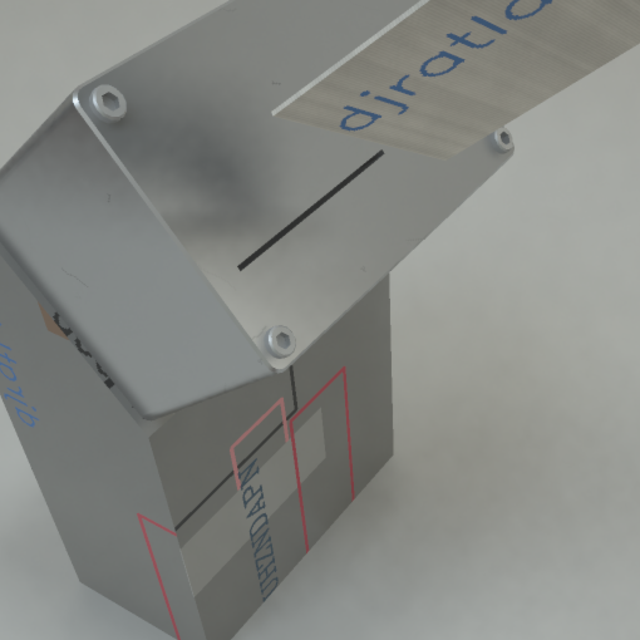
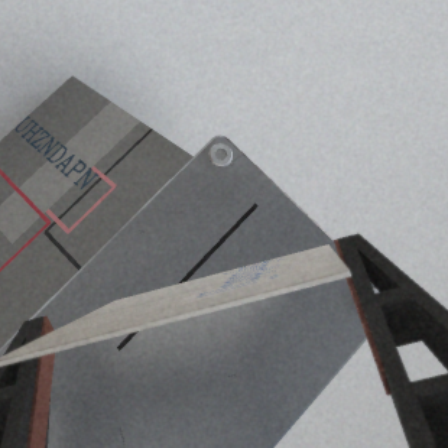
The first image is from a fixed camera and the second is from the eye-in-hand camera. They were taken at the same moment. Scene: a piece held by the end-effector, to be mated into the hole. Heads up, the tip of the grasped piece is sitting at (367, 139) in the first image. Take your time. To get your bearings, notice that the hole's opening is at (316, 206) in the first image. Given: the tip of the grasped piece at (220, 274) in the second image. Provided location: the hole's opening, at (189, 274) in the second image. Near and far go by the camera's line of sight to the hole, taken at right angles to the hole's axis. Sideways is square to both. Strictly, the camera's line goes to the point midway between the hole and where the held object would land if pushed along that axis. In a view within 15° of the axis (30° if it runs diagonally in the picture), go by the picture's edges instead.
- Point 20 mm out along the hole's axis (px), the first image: (372, 173)
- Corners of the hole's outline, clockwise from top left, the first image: (240, 263), (379, 151), (382, 155), (243, 268)
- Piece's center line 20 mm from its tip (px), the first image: (446, 87)
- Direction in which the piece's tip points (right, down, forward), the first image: [-0.75, 0.28, 0.60]
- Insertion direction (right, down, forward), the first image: [-0.64, 0.12, 0.75]
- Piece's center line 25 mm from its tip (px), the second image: (209, 283)
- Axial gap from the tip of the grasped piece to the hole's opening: 26.7 mm
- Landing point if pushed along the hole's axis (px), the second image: (213, 285)
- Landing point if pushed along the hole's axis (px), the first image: (291, 186)

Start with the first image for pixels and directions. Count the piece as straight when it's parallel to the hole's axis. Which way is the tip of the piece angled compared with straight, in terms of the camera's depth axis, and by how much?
Toward the camera, 14°

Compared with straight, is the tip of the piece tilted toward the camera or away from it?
The tip is tilted 14° toward the camera.

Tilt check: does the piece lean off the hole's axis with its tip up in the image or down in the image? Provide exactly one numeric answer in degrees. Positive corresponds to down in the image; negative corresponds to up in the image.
2

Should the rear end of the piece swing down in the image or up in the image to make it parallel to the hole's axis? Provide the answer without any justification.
Down

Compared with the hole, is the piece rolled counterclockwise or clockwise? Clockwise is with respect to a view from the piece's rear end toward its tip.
Clockwise

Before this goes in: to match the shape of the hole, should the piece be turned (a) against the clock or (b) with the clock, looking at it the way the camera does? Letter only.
a

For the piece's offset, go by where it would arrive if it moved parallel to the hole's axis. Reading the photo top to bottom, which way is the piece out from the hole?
Toward the top

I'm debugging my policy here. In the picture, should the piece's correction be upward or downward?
Downward

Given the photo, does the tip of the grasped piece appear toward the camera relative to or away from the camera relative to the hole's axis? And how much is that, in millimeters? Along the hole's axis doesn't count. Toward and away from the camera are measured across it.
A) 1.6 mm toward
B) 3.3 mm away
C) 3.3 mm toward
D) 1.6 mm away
C

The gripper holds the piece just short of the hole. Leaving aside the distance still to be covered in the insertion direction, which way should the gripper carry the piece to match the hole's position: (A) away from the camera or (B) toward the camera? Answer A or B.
A

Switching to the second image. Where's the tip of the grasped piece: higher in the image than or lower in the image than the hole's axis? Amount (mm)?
2.7 mm lower

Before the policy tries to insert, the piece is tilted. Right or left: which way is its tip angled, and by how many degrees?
Right, 10 degrees

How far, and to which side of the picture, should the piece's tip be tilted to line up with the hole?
10° to the left
